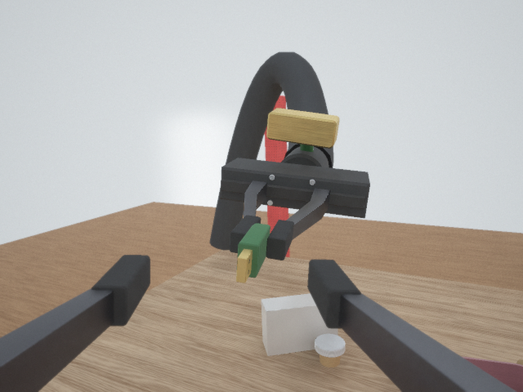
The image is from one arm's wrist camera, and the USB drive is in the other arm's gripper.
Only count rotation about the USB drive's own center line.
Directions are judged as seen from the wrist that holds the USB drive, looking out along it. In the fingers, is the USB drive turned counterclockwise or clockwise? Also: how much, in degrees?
0°
